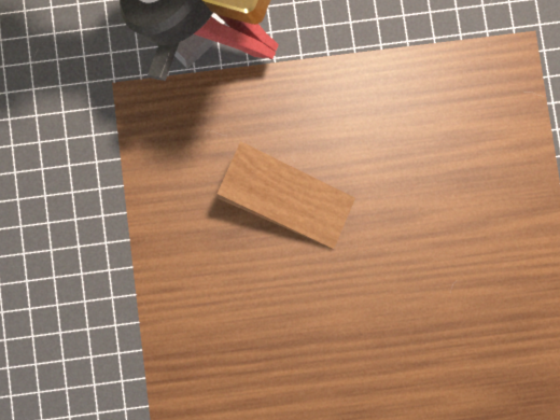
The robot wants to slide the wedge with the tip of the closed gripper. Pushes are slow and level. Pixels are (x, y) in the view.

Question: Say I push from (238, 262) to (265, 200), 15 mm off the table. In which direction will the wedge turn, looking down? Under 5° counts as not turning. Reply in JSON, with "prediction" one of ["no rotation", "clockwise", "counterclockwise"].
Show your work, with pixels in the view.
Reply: In the view, it goes mostly up.
The center of mass is at (270, 189).
The push's line passes through the center of mass.
Pushing up, through the center of mass, slides it with almost no turn.
Answer: {"prediction": "no rotation"}
